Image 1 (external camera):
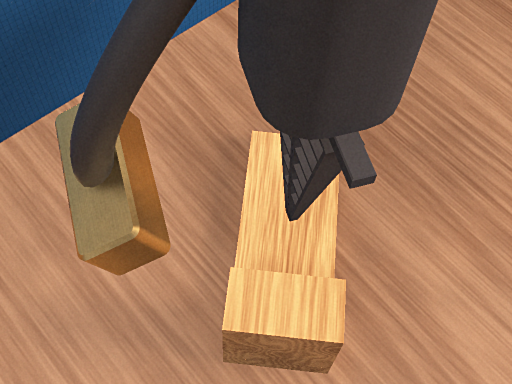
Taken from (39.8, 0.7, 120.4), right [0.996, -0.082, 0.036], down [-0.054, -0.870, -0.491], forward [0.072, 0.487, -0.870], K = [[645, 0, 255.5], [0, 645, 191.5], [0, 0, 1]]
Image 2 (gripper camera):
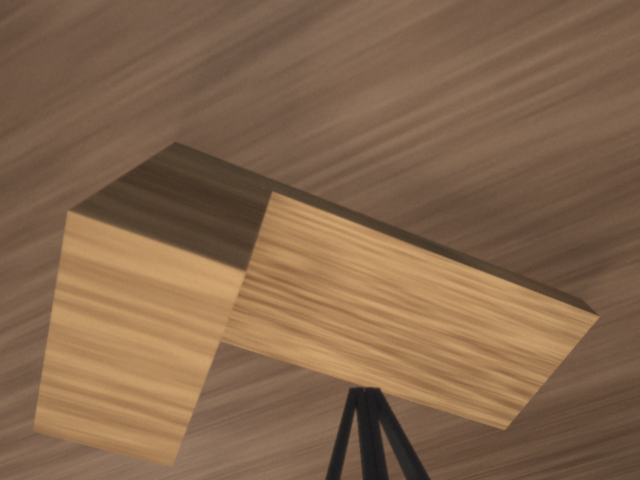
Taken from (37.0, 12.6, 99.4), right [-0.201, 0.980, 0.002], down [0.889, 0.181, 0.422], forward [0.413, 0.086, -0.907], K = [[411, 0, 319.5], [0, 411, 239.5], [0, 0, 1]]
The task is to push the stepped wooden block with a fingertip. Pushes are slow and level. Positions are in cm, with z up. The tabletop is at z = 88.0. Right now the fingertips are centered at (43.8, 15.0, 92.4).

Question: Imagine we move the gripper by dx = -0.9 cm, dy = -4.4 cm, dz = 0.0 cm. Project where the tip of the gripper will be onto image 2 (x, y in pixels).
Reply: (171, 332)

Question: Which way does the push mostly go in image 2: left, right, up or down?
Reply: left

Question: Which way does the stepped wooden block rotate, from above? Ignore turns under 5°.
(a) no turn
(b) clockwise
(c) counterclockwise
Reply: a

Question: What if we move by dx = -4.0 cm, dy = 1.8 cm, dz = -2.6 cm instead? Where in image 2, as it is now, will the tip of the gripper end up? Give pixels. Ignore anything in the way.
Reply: (462, 207)

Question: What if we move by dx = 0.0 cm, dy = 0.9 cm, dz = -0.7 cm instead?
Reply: (397, 379)

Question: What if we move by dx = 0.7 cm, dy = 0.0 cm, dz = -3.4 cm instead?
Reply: (348, 328)

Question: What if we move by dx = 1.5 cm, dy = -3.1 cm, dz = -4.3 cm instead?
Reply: (249, 315)
